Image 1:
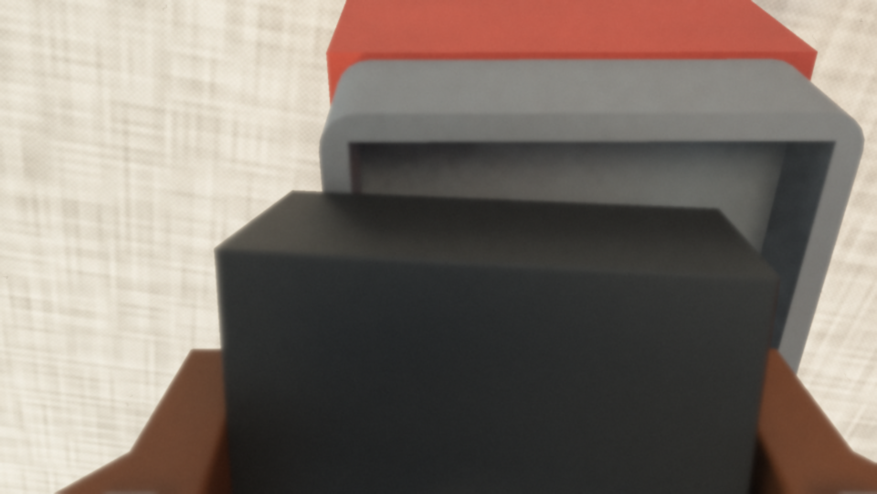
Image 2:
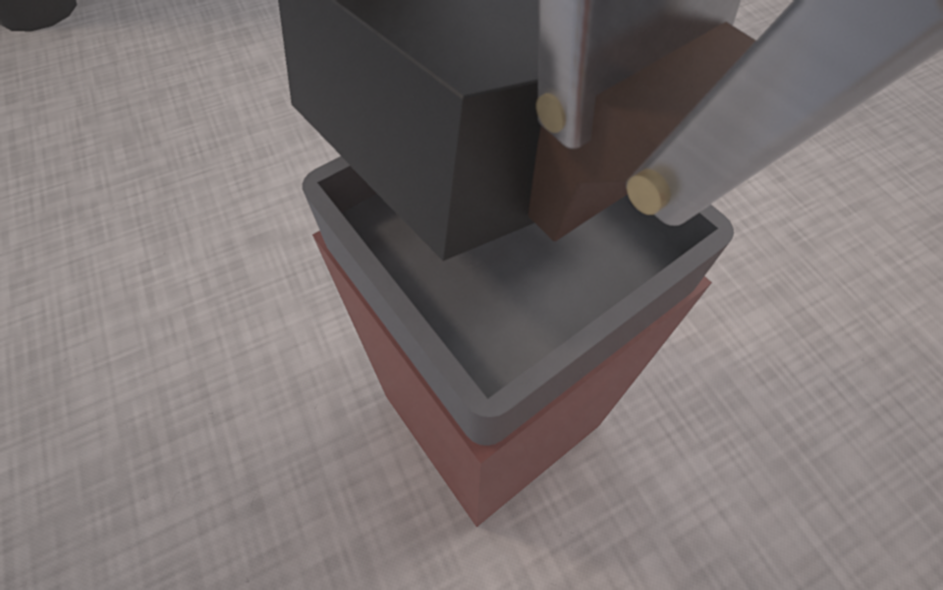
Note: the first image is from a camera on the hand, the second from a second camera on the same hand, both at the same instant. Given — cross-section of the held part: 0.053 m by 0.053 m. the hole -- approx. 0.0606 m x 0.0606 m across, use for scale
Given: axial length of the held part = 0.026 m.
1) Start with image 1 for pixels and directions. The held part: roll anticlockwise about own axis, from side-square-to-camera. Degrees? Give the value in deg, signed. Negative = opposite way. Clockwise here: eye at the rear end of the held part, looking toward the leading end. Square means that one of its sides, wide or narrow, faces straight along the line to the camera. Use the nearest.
4

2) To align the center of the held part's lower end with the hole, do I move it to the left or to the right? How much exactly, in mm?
12 mm right

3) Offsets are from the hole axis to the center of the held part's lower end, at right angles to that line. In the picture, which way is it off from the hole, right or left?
left

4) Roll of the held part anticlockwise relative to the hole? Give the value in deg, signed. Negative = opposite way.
0

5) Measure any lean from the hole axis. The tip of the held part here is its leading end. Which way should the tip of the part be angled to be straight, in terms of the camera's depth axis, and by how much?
Toward the camera, 16°

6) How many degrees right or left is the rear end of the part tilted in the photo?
4° left.

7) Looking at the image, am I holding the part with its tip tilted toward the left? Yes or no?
No

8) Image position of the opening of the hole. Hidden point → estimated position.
(571, 336)

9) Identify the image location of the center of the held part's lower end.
(491, 391)

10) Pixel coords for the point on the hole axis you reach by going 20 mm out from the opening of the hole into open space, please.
(594, 436)

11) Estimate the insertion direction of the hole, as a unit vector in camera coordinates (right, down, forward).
[0.00, -0.52, 0.85]

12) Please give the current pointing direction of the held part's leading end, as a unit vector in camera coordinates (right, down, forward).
[0.12, -0.28, 0.95]

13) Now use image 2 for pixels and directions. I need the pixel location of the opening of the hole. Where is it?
(513, 204)

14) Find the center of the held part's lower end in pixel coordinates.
(473, 140)

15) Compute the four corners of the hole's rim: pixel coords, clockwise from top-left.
(316, 182), (530, 72), (718, 228), (487, 399)

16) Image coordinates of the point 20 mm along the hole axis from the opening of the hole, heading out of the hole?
(521, 133)

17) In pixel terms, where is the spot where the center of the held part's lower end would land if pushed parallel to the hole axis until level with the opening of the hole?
(473, 174)

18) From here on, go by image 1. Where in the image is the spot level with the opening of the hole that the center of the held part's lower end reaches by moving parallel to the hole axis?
(488, 345)
